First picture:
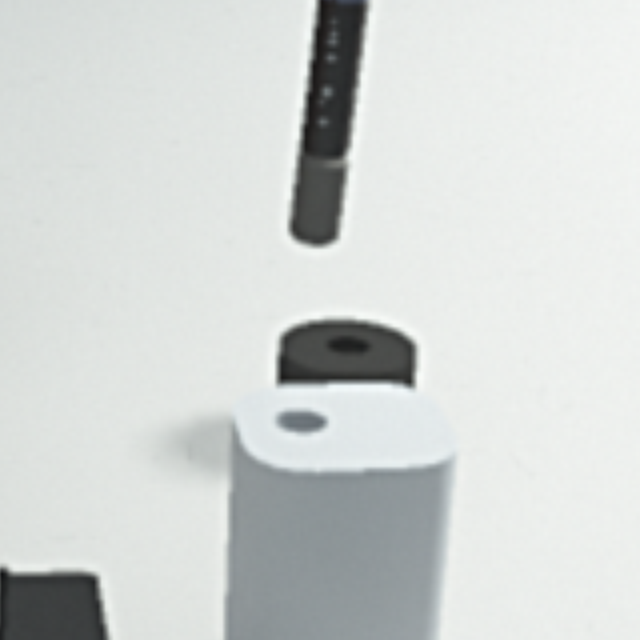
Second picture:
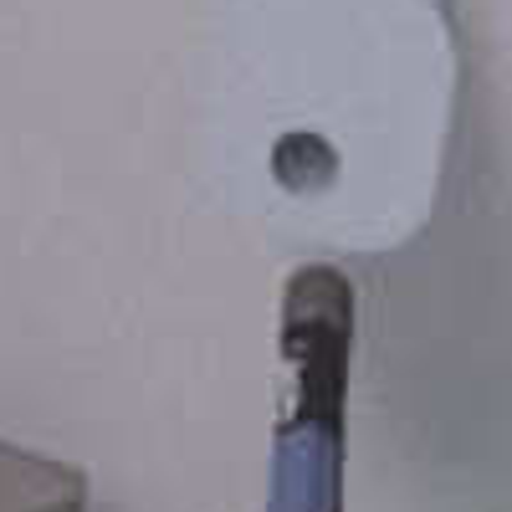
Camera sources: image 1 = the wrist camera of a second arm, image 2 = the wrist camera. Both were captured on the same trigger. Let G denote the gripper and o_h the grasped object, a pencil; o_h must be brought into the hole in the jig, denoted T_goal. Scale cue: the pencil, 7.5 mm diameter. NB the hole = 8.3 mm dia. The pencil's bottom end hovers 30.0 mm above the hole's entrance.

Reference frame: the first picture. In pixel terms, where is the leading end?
[312, 240]
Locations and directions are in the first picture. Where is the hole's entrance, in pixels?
[300, 421]
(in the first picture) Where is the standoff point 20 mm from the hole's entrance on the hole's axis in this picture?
[307, 297]
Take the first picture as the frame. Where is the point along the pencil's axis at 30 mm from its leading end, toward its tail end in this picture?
[338, 36]
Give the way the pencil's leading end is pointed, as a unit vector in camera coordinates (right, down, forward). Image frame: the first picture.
[-0.11, 0.92, 0.38]
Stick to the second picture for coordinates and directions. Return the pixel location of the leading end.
[319, 293]
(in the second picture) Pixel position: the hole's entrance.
[304, 164]
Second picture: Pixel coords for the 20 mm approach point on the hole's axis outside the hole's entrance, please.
[295, 241]
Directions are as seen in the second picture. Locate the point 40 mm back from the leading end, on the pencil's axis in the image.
[305, 482]
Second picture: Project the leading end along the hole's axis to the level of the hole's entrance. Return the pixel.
[330, 172]
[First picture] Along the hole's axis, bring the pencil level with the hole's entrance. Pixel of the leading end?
[302, 430]
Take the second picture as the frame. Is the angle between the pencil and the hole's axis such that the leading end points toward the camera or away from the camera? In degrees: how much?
away, 4 deg
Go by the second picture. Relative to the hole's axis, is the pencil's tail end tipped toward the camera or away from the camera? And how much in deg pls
toward, 4 deg
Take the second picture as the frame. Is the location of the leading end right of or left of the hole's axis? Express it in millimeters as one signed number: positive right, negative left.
3
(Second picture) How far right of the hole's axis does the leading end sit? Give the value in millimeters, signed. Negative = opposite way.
3
